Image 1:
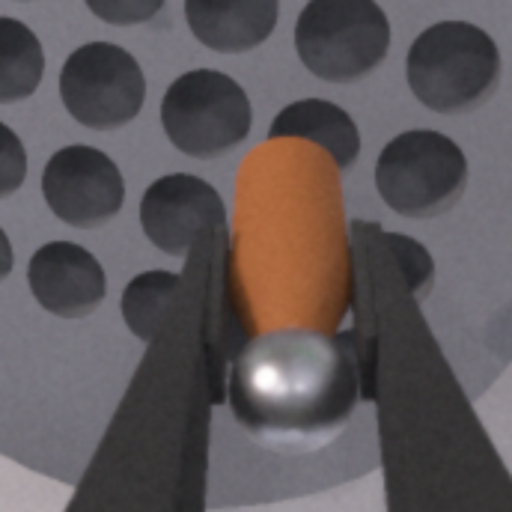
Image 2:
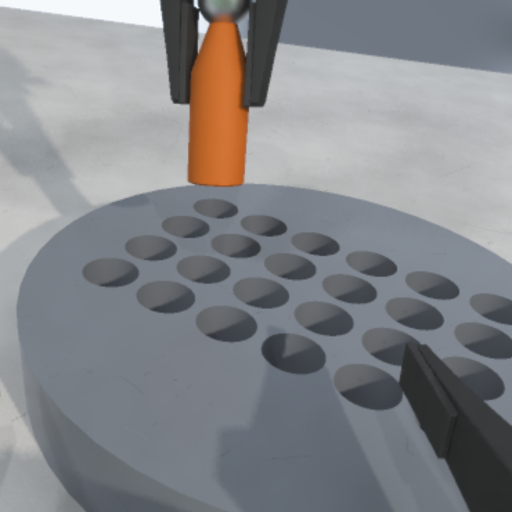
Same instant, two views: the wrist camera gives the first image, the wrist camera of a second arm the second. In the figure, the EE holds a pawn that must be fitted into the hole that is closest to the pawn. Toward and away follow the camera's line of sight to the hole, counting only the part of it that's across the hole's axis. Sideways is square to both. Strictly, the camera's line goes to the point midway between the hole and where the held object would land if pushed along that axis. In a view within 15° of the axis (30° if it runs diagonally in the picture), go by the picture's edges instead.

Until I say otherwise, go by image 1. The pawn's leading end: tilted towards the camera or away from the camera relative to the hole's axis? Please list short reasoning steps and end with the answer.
Leading end at (288, 181)
50 mm back along its center line: (292, 406)
If it were straight, that would be at (230, 317)
The difference has a component of 68.0 px away from the camera
At about 8.01 px/mm, that's 68.0 / 8.01 = 8.5 mm
Its back end leans asin(8.5 / 50) = 10° that way, so its leading end points towards the camera
So: towards
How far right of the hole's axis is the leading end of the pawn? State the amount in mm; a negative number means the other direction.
-1.6
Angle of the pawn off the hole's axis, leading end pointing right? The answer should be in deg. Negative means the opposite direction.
-12
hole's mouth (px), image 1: (313, 144)
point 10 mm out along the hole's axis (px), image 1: (308, 158)
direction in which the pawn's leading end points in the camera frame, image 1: [-0.01, -0.51, 0.86]
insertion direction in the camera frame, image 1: [0.13, -0.30, 0.95]
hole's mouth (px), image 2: (203, 268)
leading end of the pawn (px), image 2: (215, 182)
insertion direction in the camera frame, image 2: [-0.09, 0.80, 0.60]
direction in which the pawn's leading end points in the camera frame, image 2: [-0.04, 0.93, 0.37]
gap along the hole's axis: 30.1 mm
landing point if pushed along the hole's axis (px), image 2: (205, 272)
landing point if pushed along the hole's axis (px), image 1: (307, 135)
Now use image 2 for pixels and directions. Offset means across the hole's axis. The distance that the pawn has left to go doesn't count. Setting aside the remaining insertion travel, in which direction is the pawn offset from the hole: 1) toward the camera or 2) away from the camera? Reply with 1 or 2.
1
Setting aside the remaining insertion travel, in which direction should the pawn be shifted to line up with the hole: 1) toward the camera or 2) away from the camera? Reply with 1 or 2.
2
